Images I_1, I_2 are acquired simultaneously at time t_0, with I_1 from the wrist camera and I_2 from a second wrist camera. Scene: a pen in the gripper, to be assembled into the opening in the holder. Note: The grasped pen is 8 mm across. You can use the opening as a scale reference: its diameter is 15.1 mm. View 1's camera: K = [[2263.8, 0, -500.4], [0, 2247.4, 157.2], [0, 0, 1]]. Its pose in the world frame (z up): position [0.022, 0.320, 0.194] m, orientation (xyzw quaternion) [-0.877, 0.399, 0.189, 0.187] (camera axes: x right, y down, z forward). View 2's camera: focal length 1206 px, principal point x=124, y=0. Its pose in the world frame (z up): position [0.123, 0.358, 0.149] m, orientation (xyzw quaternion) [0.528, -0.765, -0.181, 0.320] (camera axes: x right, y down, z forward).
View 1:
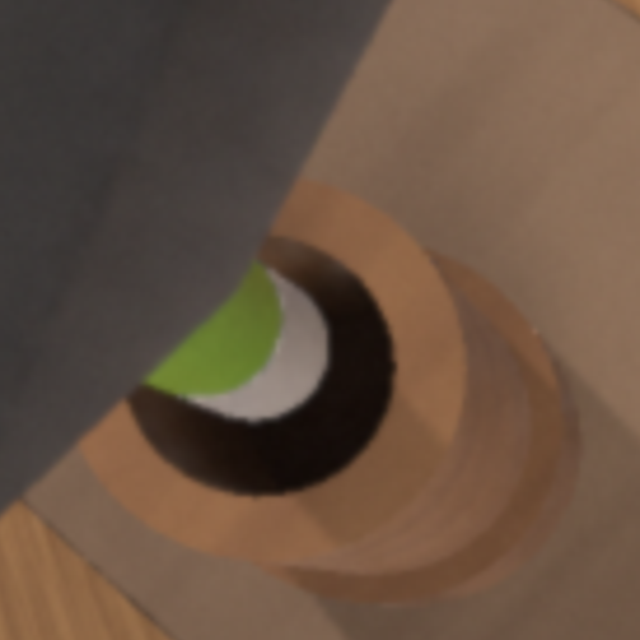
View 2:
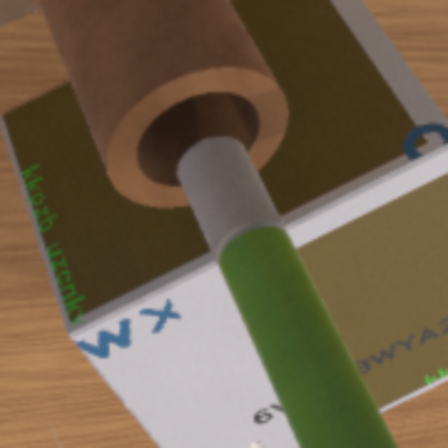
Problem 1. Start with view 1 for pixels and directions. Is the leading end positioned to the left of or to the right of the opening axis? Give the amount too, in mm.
Right, 0.7 mm
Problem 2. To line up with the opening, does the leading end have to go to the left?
Yes
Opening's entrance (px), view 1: x=254, y=364
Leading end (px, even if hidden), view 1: x=254, y=348
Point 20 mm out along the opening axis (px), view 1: x=175, y=324
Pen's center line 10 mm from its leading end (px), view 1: x=216, y=327
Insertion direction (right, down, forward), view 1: [0.48, 0.18, 0.86]
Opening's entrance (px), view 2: x=198, y=140
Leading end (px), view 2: x=208, y=156
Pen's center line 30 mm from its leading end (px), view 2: x=317, y=384
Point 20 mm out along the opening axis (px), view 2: x=265, y=277
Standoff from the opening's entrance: 3.3 mm
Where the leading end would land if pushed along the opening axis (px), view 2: x=198, y=135
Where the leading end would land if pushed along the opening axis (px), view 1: x=266, y=354
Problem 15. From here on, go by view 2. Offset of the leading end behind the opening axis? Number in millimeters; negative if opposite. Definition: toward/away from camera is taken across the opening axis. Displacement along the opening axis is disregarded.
-0.8
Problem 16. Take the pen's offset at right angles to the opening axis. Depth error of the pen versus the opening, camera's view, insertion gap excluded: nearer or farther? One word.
nearer
